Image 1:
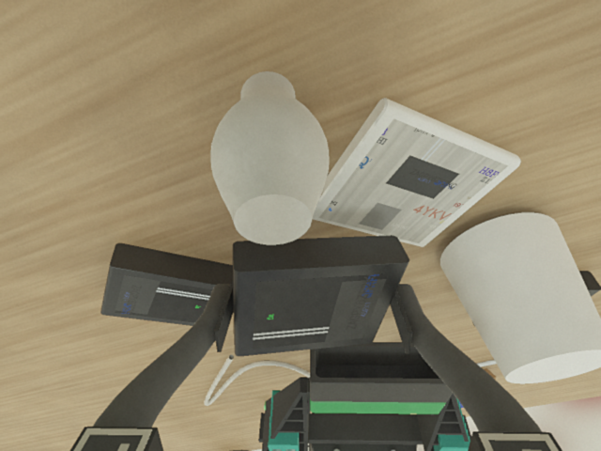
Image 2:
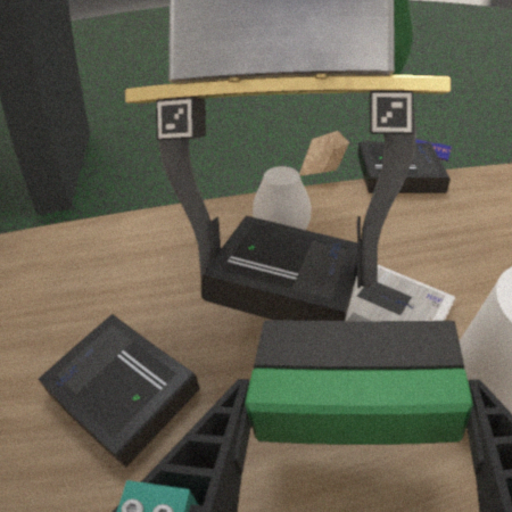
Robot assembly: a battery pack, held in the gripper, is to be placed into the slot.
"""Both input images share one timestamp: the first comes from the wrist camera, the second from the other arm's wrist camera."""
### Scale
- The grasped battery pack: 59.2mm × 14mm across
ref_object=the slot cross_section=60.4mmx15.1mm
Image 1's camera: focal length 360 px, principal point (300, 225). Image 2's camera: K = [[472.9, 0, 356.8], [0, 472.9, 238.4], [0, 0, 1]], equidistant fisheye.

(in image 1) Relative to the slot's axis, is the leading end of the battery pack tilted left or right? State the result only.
left
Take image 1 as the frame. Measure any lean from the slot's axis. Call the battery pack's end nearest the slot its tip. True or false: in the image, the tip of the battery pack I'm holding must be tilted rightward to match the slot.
True
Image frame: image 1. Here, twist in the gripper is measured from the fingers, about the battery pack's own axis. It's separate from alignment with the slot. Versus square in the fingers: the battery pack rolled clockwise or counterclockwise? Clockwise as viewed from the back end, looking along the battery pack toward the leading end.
counterclockwise
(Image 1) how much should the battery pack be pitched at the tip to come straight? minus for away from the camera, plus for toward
-4°
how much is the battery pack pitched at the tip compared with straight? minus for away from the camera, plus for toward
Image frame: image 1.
+4°
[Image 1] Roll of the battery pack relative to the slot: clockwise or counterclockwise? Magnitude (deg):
11° counterclockwise
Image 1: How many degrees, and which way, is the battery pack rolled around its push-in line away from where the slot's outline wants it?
11° counterclockwise.
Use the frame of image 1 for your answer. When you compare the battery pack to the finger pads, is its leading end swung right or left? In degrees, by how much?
8° left
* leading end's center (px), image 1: (304, 335)
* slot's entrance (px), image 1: (381, 361)
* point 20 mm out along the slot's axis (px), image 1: (387, 339)
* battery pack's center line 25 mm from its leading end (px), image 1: (312, 298)
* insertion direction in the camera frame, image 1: [0.03, 0.72, 0.69]
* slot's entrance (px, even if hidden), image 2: (359, 341)
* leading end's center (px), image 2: (270, 306)
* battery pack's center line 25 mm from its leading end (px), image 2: (287, 271)
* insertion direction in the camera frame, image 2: [-0.01, 0.55, -0.84]
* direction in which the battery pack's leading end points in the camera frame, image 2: [-0.15, 0.50, -0.86]
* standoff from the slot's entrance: 20.4 mm
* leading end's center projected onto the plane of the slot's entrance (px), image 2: (261, 343)
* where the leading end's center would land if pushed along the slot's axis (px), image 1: (305, 357)
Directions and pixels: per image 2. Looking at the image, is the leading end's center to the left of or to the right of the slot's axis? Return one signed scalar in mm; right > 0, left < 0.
-34.1
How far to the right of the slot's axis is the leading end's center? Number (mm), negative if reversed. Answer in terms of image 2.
-34.1
